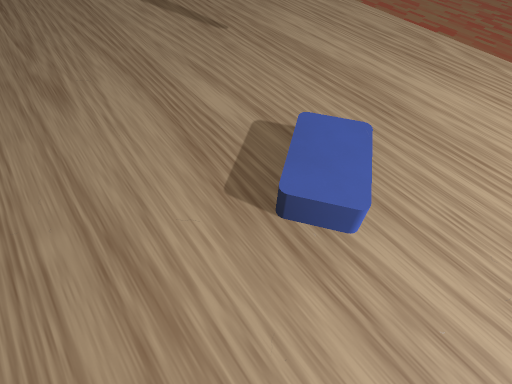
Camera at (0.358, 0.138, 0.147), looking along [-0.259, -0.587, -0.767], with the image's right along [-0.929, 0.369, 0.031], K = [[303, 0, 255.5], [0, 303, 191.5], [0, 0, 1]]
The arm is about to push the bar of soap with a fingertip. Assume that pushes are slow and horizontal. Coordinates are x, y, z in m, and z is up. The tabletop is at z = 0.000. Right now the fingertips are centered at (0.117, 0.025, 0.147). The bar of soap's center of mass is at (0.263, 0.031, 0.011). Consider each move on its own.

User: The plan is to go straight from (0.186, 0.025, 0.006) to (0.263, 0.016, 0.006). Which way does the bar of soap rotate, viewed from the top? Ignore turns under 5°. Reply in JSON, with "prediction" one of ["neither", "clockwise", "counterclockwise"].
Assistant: {"prediction": "counterclockwise"}

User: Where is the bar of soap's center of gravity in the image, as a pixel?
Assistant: (326, 167)

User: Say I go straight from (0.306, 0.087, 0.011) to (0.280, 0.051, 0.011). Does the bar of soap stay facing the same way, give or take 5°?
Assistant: Yes.

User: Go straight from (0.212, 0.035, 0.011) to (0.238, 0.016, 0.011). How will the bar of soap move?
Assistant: It slides, and turns counterclockwise by about 20° (seen from above).

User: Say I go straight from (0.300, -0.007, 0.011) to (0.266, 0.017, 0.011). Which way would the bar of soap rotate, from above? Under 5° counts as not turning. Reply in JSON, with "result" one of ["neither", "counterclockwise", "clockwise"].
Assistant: {"result": "clockwise"}

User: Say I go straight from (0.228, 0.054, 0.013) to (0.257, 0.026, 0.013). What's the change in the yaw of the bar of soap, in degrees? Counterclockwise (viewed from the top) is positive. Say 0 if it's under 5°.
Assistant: 16
